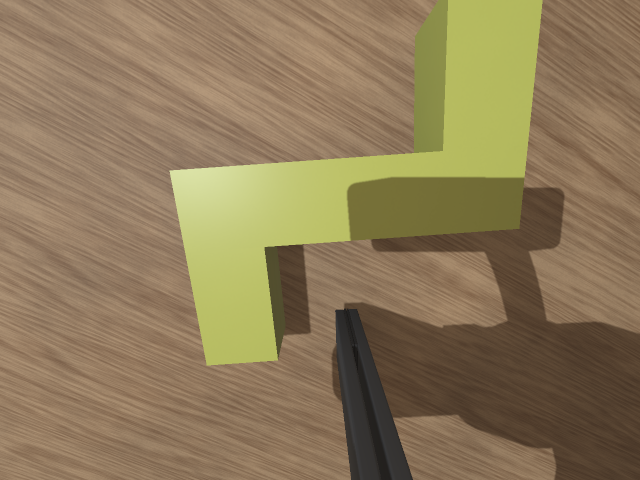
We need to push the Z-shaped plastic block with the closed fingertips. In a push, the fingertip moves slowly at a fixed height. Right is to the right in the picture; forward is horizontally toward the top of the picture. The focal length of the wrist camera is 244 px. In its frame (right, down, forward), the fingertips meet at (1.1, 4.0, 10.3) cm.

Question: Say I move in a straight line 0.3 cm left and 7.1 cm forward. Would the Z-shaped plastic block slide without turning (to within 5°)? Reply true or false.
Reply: true
